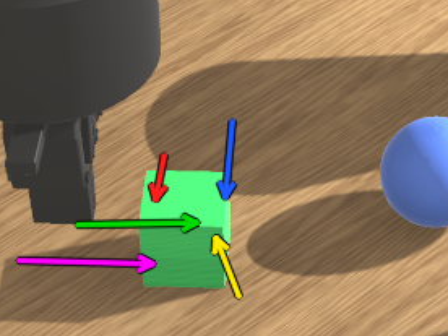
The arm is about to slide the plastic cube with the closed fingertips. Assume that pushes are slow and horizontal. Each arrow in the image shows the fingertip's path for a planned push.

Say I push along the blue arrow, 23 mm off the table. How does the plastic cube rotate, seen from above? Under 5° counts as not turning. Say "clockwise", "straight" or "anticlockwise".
clockwise
